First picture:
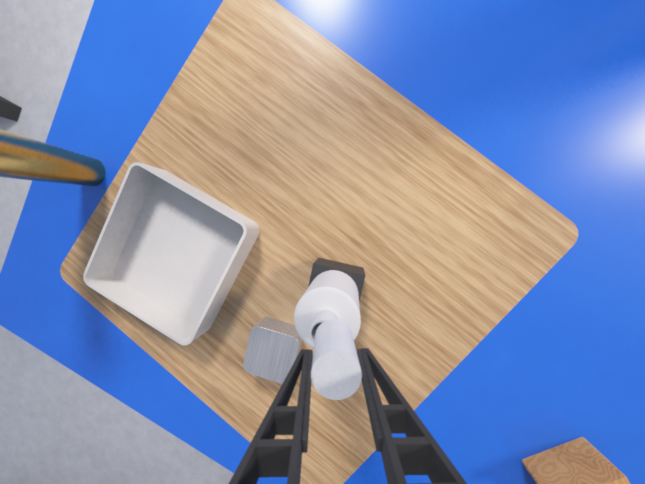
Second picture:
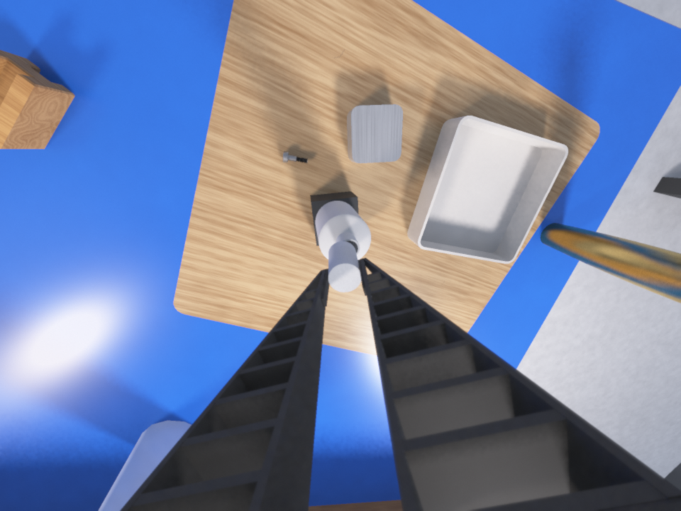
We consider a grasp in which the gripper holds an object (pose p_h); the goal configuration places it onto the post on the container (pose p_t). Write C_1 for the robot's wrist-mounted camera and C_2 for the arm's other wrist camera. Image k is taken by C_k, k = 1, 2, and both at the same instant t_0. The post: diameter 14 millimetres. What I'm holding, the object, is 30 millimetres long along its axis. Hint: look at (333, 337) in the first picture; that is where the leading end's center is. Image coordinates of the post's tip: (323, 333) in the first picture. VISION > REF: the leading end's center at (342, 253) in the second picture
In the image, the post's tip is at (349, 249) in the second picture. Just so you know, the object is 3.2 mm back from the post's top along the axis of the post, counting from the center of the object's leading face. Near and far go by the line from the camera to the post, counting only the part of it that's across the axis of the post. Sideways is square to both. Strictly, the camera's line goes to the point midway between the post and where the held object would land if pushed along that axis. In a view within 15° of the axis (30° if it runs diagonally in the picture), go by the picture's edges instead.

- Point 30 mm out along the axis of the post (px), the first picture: (313, 370)
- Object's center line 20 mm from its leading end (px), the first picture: (335, 359)
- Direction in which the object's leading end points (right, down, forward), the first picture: [0.02, -0.05, 1.00]
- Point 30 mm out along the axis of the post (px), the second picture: (358, 269)
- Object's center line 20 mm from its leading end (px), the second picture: (343, 269)
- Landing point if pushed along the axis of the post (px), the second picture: (341, 251)
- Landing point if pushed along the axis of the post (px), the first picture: (334, 334)
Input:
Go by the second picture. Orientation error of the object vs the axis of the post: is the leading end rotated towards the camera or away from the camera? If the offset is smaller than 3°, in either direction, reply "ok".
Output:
ok
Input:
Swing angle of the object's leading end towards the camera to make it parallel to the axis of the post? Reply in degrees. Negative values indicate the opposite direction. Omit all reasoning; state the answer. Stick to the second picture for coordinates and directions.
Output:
-1
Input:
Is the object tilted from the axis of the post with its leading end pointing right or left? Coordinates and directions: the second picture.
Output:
Right
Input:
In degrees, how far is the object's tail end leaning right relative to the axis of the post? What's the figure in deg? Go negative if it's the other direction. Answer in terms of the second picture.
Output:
-6
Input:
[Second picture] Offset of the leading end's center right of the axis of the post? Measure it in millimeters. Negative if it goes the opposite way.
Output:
-5.5
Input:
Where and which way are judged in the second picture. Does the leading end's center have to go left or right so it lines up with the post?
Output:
Right
